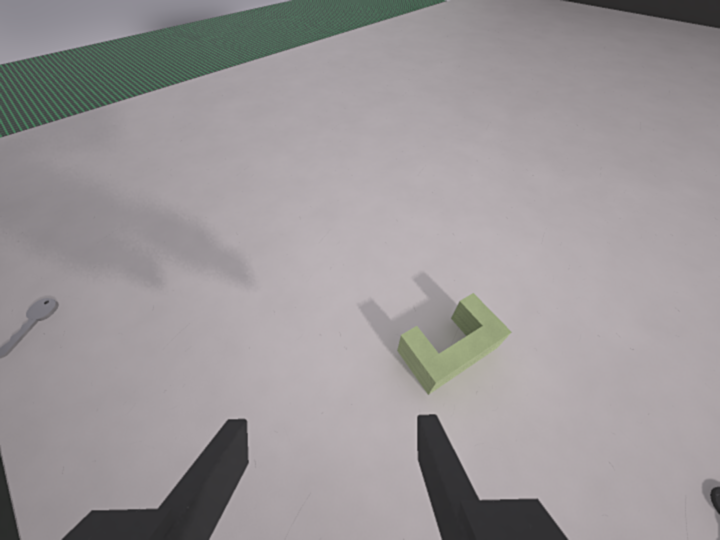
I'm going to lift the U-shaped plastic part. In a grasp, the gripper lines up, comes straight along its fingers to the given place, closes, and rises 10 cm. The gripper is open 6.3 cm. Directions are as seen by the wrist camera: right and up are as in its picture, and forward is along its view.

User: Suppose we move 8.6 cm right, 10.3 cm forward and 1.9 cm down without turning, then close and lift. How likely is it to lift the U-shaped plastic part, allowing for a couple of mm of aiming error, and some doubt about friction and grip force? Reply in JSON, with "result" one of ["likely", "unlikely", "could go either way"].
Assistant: {"result": "unlikely"}

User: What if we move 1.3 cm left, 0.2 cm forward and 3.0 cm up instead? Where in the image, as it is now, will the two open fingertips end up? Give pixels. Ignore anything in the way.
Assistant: (217, 359) and (380, 355)

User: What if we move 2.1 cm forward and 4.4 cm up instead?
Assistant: (267, 314) and (407, 311)

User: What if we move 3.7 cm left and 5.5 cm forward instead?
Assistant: (219, 383) and (331, 381)
